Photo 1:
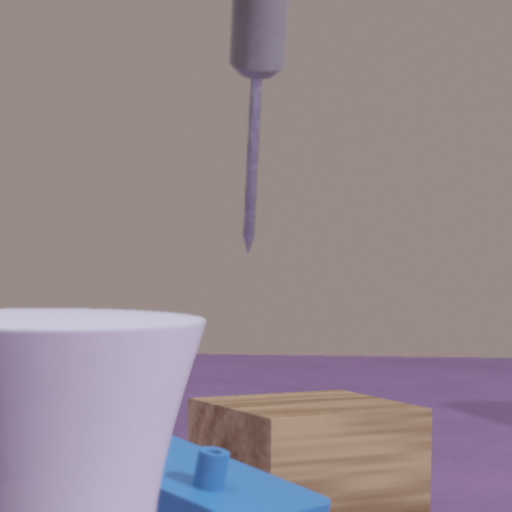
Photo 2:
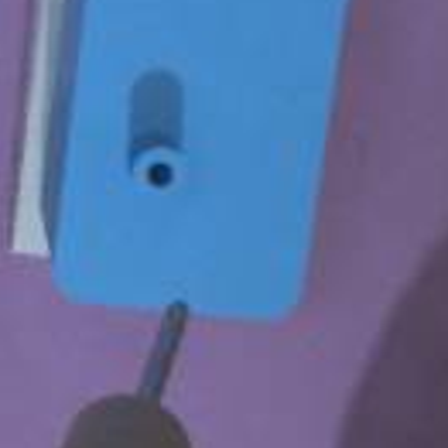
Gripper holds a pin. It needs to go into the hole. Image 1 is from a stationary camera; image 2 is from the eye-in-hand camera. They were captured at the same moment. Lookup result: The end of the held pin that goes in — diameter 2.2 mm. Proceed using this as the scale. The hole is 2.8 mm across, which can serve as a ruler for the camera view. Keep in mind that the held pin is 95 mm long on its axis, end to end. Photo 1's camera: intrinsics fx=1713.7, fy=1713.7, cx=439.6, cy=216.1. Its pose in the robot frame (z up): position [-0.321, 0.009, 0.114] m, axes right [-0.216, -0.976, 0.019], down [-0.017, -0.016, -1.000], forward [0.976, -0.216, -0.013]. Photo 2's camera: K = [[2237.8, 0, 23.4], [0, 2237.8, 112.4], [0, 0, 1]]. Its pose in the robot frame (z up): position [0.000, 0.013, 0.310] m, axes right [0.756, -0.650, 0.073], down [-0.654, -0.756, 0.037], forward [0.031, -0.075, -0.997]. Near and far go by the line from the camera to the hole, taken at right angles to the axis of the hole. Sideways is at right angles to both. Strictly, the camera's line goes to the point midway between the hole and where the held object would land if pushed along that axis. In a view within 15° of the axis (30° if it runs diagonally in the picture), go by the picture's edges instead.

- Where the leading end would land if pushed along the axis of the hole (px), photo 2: (138, 188)
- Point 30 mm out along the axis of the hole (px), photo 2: (194, 252)

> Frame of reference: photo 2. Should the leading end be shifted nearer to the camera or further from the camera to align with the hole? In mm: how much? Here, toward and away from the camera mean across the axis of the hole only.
0.5 mm nearer
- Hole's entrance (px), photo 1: (214, 451)
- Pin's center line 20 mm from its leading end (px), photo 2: (155, 377)

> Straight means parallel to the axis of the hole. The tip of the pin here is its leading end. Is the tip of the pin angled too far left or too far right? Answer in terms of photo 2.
Too far right

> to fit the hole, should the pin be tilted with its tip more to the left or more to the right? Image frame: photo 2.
left
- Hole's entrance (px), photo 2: (160, 174)
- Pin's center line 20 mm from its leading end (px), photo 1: (252, 152)

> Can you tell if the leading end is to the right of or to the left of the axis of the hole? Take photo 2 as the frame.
Left

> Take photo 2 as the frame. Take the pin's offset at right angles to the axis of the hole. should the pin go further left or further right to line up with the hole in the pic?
further right
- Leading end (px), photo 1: (247, 251)
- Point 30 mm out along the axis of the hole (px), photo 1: (239, 302)
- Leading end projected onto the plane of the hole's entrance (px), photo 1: (213, 455)
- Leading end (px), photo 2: (182, 301)
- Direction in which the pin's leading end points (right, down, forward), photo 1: [-0.08, 0.94, 0.33]

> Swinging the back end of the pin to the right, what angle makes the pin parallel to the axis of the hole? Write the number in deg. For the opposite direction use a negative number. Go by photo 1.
6.3

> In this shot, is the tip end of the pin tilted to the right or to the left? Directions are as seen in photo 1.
It's tilted to the right.
